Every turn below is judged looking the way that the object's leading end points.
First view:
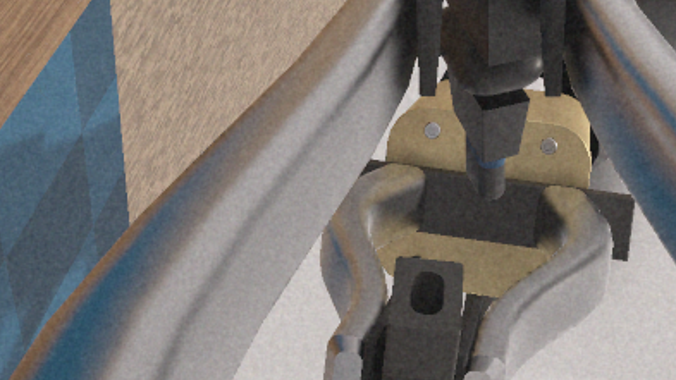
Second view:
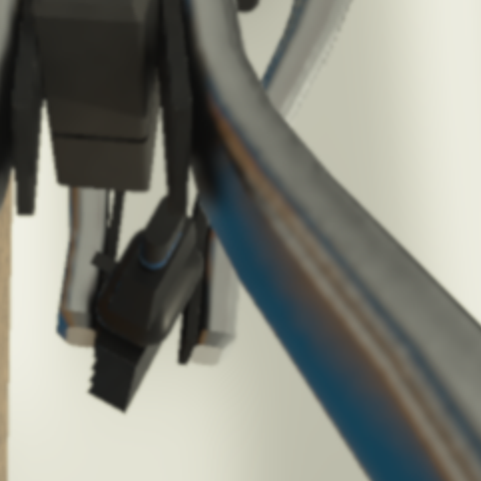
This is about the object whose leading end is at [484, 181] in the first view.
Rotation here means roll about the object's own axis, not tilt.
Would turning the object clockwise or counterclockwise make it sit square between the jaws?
clockwise

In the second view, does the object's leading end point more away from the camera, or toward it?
toward

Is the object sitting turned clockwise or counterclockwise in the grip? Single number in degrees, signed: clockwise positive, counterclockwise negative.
-21
